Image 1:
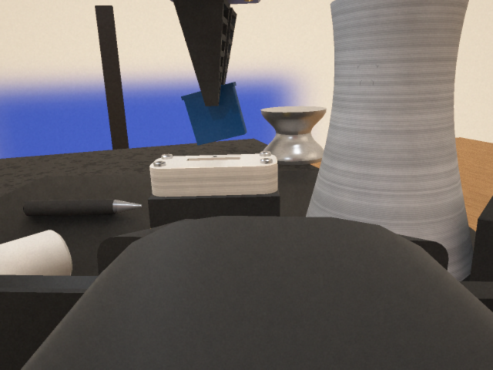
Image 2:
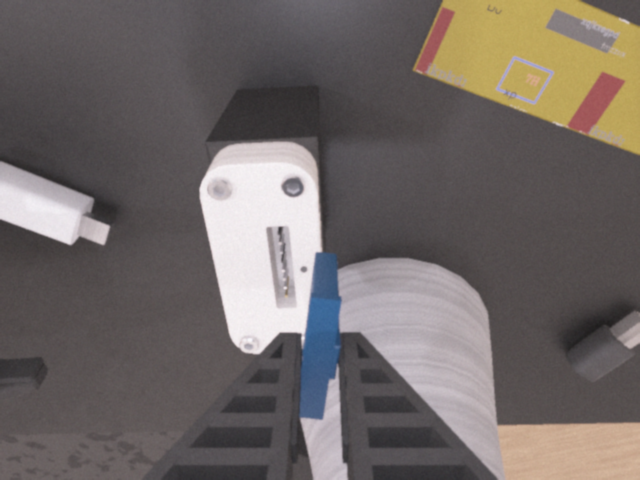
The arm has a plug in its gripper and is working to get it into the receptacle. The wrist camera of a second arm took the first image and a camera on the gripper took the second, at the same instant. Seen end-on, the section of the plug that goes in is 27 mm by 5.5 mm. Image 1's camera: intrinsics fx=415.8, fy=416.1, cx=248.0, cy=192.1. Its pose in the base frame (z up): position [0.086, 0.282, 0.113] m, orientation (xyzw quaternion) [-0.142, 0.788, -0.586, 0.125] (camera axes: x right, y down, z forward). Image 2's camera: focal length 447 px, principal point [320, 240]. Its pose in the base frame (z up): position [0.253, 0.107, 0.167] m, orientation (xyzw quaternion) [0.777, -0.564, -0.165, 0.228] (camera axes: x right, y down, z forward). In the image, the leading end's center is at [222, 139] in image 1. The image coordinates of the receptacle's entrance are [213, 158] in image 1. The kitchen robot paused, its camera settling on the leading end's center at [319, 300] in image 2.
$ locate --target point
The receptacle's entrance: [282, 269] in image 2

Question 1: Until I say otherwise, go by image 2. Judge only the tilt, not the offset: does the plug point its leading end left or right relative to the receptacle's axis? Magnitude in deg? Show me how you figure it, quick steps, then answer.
Leading end at [319, 300]
20 mm back along its center line: [317, 343]
If it were straight, that would be at [319, 360]
The difference has a component of 2.9 px left
At about 4.59 px/mm, that's 2.9 / 4.59 = 0.6 mm
Its back end leans asin(0.6 / 20) = 2° that way, so its leading end points right
So: Right, 2 degrees
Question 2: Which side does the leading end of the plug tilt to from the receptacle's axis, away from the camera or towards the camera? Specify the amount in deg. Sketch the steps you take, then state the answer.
If it were straight, the plug would be seen about 40° from end-on
It's seen about 27° from end-on
Its back end leans 40 - 27 = 13° towards the camera, so its leading end points away from the camera
So: Away, 13 degrees
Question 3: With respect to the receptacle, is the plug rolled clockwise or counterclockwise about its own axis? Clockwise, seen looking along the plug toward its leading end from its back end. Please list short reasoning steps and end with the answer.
Across its leading end, its midline runs from [308, 299] to [330, 302]
Matched to the receptacle, that would run from [308, 301] to [330, 300]
So it's rolled about 10° clockwise
So: Clockwise
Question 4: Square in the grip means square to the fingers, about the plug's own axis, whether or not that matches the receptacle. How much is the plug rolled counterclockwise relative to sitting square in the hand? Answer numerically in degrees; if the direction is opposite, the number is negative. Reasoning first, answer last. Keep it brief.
Across its leading end, its midline runs from [308, 299] to [330, 302]
Square in the fingers, that would run from [308, 300] to [330, 300]
So it's rolled about 7° clockwise
So: -7
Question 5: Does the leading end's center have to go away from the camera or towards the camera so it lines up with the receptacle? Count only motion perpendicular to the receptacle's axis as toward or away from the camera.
Towards
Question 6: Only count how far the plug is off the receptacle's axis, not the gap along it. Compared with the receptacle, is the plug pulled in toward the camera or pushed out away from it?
Pushed out
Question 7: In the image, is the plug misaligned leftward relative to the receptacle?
No
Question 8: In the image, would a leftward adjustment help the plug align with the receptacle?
Yes
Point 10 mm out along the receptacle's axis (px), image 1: [212, 139]
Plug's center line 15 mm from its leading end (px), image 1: [214, 111]
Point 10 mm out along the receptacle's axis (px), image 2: [279, 293]
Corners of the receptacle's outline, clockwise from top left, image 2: [265, 226], [289, 225], [297, 308], [276, 308]
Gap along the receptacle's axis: 8.5 mm
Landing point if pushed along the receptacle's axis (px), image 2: [319, 280]
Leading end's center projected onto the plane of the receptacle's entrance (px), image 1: [223, 154]
